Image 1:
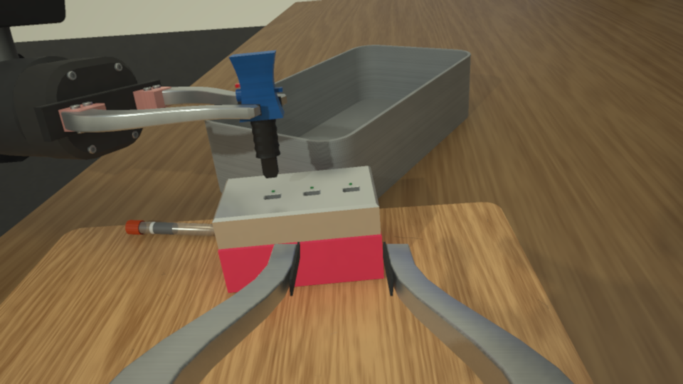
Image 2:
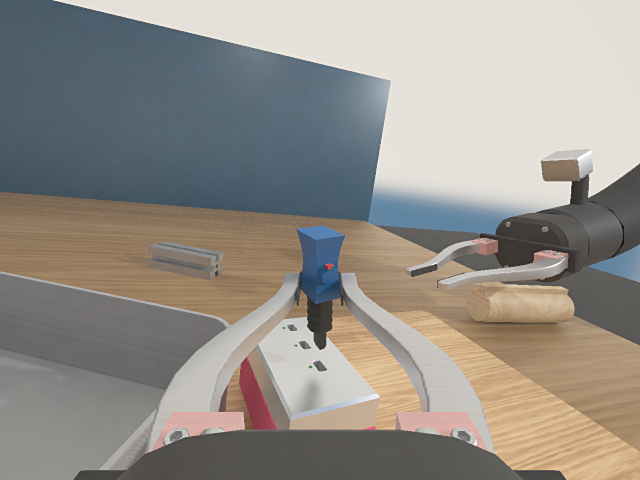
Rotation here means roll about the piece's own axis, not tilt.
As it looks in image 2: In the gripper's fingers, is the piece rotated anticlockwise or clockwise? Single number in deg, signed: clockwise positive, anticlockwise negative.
-27.5
